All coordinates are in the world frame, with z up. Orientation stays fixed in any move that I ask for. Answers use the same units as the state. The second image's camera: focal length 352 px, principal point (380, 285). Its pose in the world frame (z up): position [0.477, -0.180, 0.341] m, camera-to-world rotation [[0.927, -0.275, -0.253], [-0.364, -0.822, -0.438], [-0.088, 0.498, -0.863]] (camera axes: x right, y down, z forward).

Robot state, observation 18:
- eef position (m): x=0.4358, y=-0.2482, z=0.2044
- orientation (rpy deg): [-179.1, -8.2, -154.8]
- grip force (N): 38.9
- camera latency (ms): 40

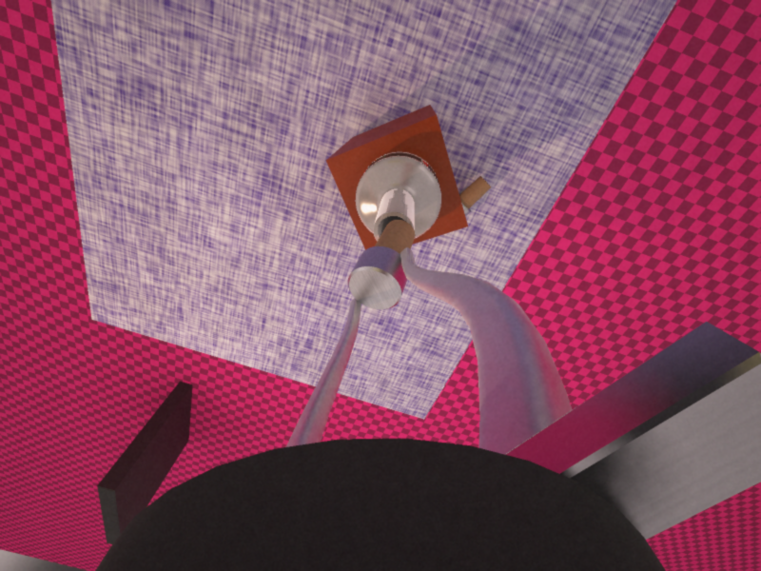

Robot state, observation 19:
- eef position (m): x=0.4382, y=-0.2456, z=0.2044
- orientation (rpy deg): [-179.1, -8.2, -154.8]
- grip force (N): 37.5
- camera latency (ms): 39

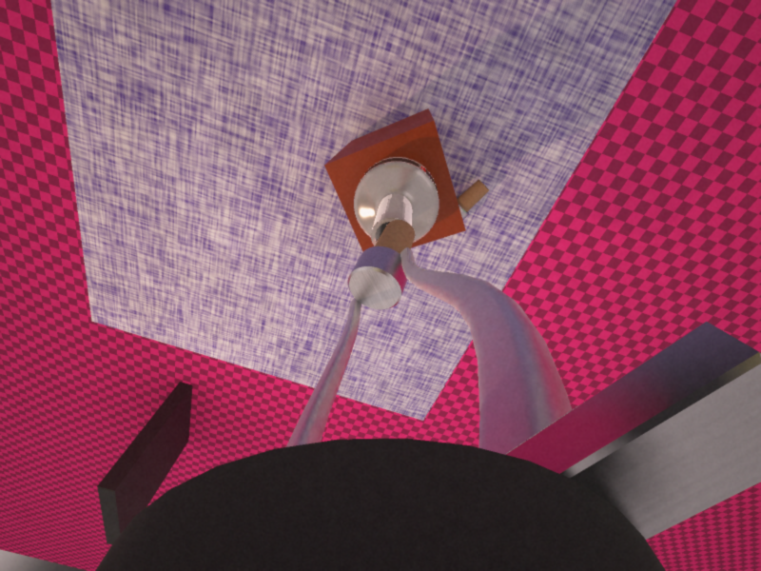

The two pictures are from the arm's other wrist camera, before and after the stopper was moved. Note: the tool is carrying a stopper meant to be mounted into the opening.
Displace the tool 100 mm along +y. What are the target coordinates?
x=0.4382, y=-0.1456, z=0.2044
